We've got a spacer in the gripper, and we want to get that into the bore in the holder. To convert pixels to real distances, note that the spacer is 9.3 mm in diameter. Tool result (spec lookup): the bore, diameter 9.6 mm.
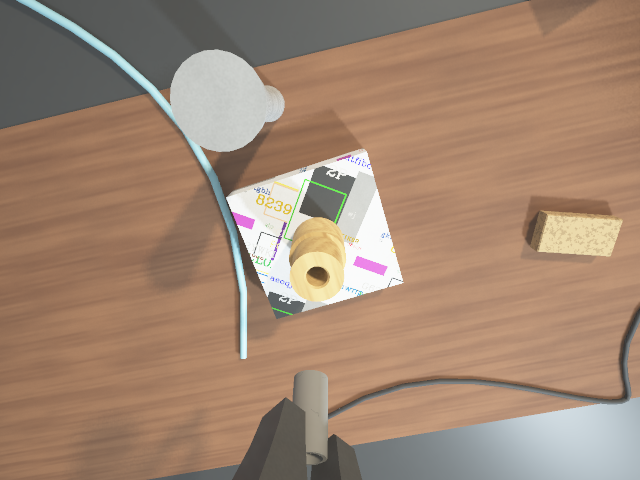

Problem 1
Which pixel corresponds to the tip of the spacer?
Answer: (310,378)
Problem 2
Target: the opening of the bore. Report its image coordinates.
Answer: (316,277)
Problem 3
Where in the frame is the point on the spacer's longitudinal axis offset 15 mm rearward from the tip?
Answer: (308,436)
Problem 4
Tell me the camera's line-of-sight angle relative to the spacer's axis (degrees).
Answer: 62.0
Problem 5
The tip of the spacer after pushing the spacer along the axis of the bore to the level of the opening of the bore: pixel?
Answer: (315,278)
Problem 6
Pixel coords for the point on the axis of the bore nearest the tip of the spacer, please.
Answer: (313,376)
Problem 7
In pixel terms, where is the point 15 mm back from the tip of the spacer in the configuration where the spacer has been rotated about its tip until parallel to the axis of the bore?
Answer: (309,421)
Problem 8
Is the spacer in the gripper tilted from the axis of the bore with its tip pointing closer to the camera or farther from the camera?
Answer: closer
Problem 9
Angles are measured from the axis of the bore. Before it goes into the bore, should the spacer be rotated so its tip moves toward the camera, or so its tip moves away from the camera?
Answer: It should be rotated so its tip moves away from the camera.
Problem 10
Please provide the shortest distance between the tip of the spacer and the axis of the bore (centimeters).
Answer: 0.09
